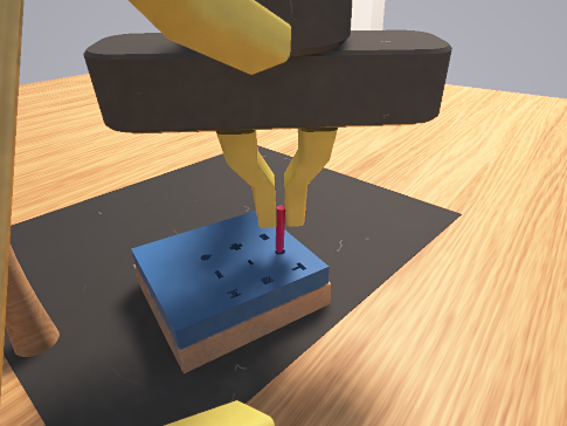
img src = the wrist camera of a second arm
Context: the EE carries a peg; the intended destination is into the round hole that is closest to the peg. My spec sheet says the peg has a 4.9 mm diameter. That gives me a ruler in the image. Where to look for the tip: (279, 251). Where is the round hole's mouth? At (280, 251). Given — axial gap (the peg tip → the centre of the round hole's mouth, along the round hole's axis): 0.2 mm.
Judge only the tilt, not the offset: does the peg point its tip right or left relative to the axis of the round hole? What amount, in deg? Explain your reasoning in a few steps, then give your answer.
Tip at (279, 251)
20 mm back along its center line: (280, 222)
If it were straight, that would be at (277, 221)
The difference has a component of 2.6 px right
At about 1.82 px/mm, that's 2.6 / 1.82 = 1.4 mm
Its back end leans asin(1.4 / 20) = 4° that way, so its tip points left
Final answer: 4 degrees left
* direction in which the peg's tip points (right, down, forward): [-0.07, 0.84, 0.53]
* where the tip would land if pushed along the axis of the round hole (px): (279, 252)
